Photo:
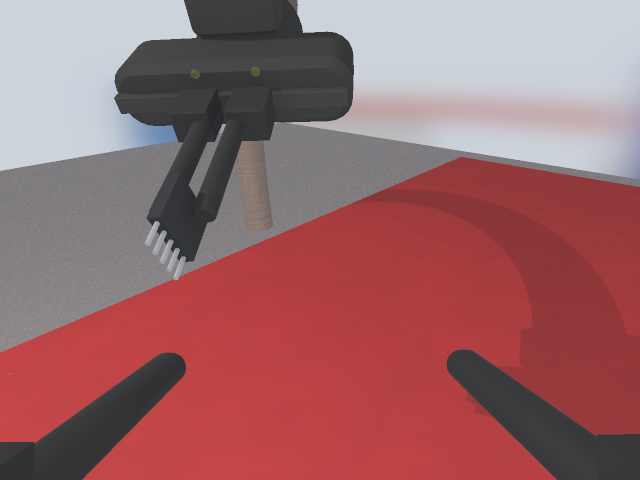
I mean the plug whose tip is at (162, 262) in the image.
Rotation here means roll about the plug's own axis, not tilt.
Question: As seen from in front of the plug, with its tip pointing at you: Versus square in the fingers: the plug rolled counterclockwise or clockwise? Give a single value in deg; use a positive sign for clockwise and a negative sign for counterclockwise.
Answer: -11

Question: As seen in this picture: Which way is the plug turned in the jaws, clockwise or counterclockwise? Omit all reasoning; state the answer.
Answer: counterclockwise

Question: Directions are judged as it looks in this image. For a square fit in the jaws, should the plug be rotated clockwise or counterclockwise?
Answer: clockwise
